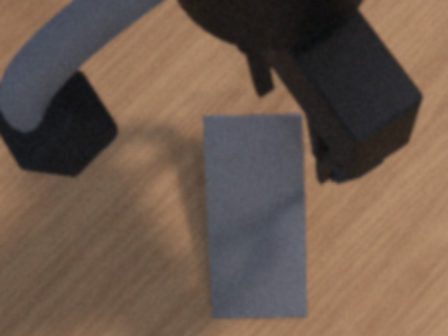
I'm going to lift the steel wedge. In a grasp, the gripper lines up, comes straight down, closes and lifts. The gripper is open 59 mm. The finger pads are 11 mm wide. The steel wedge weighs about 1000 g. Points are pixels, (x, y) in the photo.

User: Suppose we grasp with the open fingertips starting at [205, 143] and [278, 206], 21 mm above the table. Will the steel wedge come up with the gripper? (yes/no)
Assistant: no
